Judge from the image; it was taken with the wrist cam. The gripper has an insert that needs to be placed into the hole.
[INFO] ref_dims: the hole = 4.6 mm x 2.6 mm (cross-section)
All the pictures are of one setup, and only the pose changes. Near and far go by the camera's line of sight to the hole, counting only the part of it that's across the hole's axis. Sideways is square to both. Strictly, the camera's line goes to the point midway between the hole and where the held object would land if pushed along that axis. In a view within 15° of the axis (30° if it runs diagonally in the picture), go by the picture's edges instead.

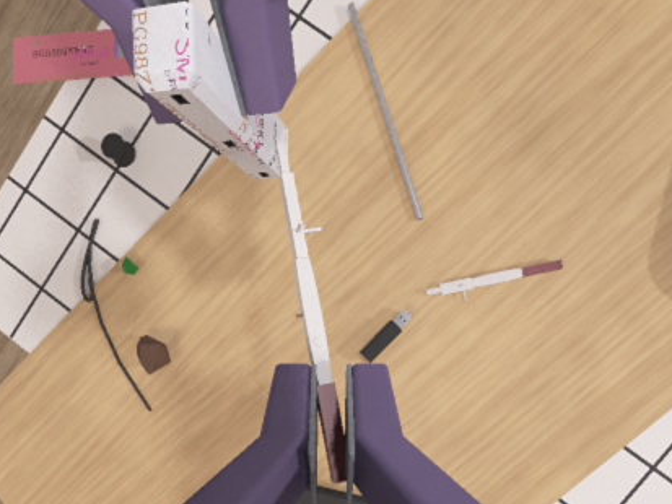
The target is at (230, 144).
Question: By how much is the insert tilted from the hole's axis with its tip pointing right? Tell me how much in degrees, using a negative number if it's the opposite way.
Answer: -9
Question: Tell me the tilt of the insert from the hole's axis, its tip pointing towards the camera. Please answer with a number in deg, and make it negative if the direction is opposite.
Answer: -7
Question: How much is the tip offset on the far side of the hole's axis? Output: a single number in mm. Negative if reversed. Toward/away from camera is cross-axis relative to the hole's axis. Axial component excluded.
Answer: -6
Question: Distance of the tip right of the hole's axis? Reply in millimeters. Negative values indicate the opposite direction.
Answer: 14
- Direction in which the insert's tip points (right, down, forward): [-0.18, -0.98, 0.00]

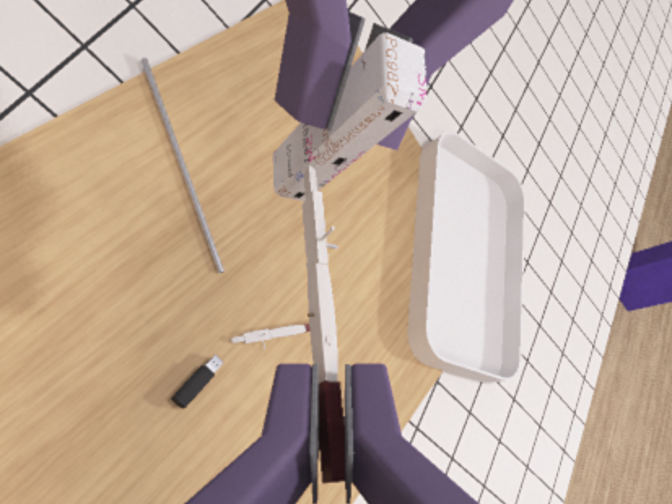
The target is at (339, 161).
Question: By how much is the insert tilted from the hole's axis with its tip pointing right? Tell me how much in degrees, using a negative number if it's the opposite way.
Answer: -3
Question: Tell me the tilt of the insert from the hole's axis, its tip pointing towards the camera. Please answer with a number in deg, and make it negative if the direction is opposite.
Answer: -10
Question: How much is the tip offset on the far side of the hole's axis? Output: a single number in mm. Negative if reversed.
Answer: -6
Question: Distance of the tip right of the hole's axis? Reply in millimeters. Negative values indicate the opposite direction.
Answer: -9
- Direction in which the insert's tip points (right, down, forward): [-0.08, -0.97, 0.21]

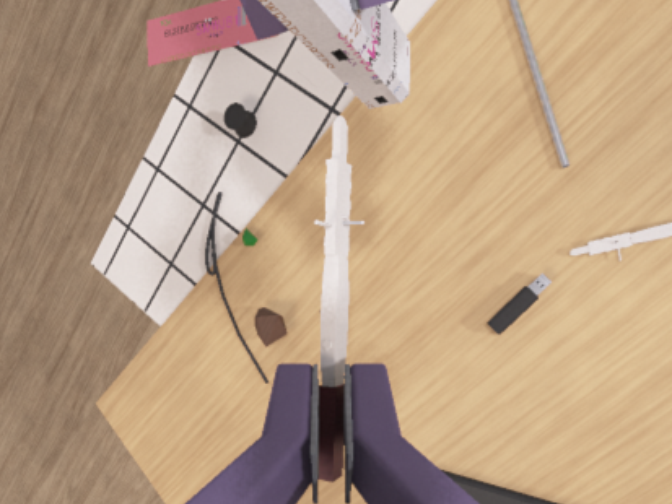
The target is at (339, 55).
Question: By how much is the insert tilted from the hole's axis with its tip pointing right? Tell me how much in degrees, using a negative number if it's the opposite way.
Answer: 2
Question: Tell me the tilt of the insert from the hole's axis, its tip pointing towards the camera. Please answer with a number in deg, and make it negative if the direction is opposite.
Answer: 3
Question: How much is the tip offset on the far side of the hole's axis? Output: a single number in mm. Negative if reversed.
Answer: 3
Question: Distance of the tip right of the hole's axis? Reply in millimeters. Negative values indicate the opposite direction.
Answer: 0
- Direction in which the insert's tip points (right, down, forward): [0.03, -0.98, -0.20]

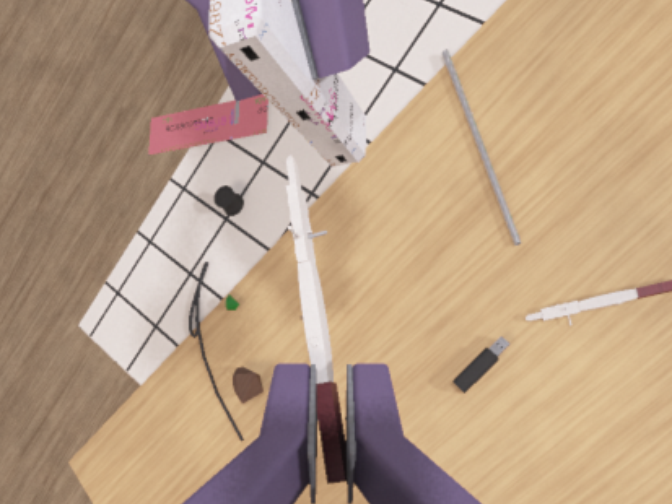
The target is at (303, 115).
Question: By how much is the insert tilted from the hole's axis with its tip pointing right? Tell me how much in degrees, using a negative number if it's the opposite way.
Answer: -9
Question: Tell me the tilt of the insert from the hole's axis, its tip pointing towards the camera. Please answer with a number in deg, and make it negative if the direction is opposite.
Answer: -6
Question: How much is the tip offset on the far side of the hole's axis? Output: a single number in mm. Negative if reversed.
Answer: 2
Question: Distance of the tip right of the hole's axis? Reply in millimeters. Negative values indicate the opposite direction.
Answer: -3
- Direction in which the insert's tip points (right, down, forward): [-0.15, -0.98, 0.13]

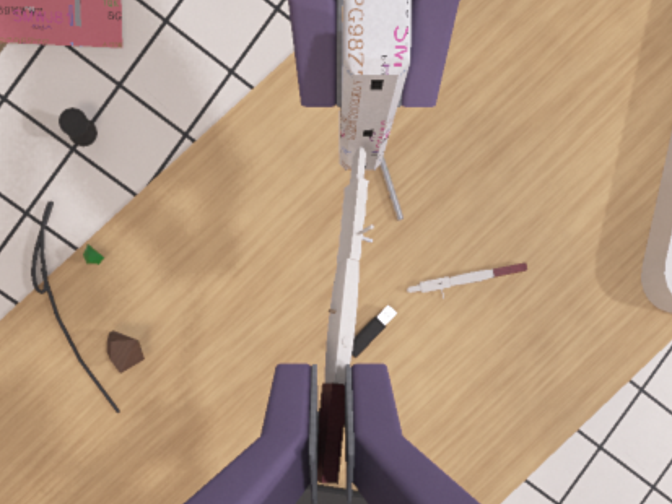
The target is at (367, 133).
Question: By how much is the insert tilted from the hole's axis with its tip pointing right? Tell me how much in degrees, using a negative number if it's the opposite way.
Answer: 5
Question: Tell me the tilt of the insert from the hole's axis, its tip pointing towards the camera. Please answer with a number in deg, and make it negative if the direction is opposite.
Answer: -10
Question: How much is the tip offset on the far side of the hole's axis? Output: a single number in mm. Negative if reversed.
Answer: 0
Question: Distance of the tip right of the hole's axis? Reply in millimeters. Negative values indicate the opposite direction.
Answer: -2
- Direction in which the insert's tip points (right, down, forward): [0.10, -0.99, 0.07]

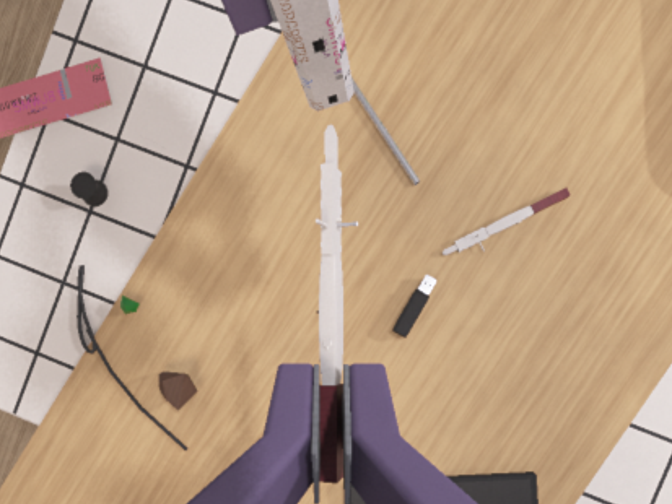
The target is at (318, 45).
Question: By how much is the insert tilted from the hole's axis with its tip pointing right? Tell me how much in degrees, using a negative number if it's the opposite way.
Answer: 15
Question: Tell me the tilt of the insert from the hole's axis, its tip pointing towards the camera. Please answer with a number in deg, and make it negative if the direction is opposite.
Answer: 1
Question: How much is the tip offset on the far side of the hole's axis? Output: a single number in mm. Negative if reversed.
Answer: 3
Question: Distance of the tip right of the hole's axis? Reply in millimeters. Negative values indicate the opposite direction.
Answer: -2
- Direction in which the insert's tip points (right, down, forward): [0.00, -0.99, -0.10]

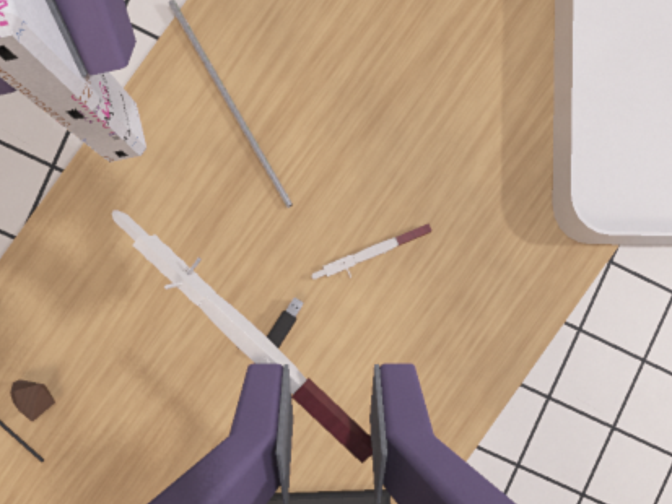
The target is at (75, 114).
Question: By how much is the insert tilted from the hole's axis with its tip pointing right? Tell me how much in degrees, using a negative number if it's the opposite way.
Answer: -32
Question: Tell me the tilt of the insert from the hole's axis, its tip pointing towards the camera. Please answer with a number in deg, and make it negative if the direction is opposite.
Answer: -14
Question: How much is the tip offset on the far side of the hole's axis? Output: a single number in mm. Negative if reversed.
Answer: 2
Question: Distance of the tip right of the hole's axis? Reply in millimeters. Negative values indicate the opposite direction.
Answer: 4
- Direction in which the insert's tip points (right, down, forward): [-0.72, -0.69, -0.06]

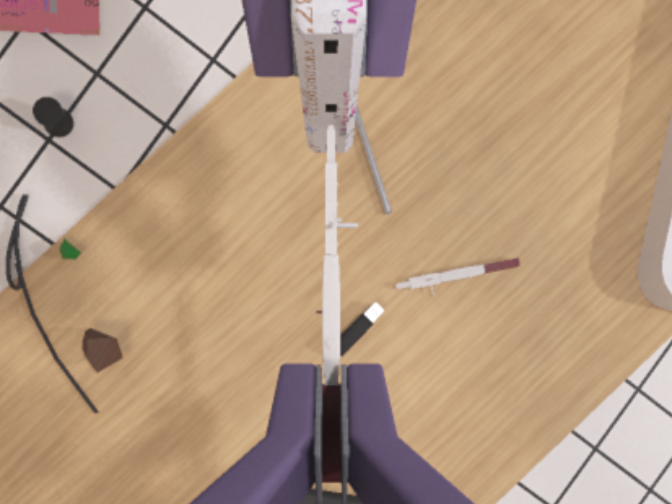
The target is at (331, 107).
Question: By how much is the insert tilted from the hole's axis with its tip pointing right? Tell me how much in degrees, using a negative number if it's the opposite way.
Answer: 0
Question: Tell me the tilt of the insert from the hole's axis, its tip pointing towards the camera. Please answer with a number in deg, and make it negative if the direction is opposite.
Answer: 0
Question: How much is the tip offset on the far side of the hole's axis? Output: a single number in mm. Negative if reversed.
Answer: 0
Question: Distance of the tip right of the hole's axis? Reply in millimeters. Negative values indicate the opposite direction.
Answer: 0
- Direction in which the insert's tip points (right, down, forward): [0.00, -0.99, -0.10]
